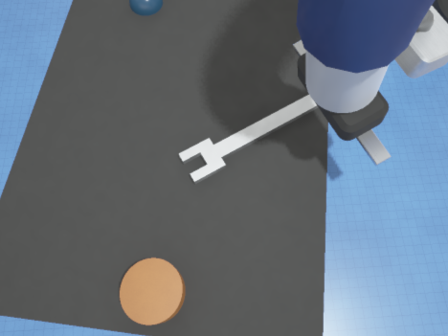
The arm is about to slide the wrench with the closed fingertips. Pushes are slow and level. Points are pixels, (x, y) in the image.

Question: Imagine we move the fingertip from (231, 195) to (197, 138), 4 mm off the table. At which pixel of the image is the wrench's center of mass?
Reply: (256, 131)

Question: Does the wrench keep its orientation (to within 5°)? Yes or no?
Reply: No
